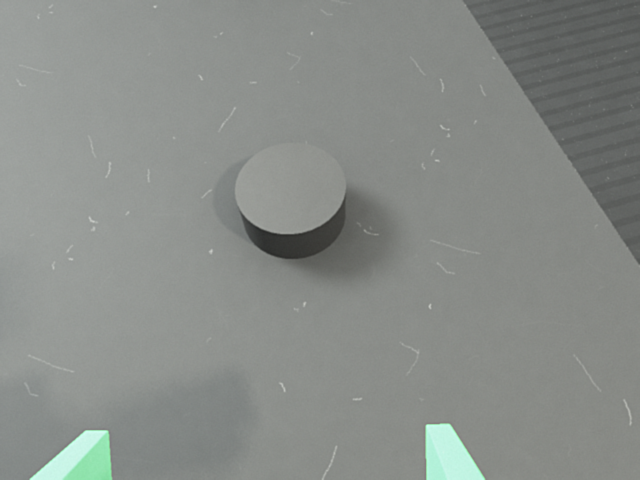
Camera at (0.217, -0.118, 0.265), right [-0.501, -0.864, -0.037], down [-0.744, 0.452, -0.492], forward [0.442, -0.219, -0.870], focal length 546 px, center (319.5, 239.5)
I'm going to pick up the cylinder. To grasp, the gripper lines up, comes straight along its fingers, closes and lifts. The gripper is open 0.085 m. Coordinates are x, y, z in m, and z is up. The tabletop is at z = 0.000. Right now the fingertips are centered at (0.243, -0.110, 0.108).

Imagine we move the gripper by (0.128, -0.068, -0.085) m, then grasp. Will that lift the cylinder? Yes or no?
Yes
